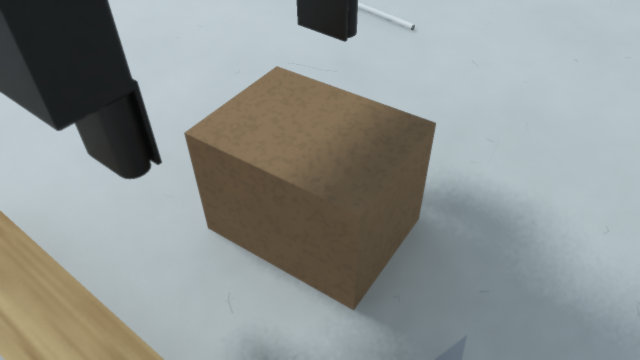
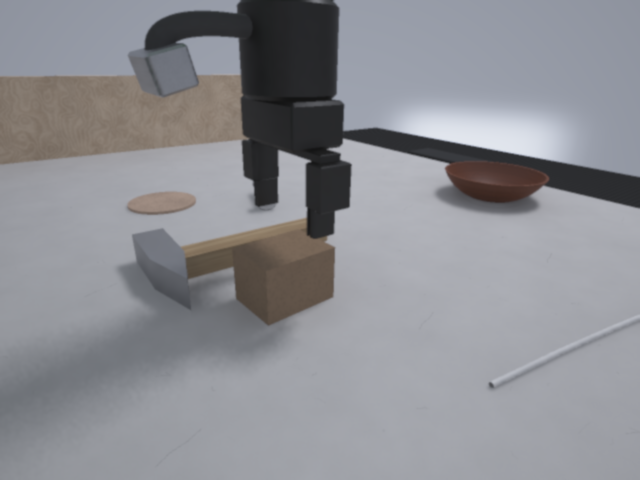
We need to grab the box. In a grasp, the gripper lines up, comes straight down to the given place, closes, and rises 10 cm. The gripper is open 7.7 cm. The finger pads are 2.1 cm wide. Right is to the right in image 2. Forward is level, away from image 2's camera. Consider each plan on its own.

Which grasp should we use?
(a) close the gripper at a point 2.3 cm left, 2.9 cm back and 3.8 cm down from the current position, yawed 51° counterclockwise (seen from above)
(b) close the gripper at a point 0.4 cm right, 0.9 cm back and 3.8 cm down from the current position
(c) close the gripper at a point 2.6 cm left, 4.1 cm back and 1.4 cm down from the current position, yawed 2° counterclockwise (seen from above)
(b)

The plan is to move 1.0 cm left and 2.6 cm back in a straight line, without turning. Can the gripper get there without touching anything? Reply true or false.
true

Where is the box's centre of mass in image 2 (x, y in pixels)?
[284, 273]

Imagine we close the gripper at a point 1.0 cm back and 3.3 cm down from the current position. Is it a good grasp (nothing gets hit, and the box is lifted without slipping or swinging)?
Yes

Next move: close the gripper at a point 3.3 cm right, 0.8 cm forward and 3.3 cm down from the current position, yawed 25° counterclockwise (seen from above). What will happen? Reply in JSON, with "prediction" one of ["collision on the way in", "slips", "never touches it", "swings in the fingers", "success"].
{"prediction": "slips"}

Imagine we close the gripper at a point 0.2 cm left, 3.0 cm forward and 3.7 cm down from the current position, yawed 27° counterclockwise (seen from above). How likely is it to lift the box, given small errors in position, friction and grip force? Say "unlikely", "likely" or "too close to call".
unlikely

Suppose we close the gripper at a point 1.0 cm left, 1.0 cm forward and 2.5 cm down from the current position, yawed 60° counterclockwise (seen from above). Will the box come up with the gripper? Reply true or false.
false

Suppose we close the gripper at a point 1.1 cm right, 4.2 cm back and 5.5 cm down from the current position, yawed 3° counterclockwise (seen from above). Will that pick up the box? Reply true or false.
false

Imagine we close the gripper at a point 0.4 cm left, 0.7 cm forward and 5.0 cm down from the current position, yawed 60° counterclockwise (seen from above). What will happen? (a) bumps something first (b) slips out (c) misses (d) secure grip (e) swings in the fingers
b
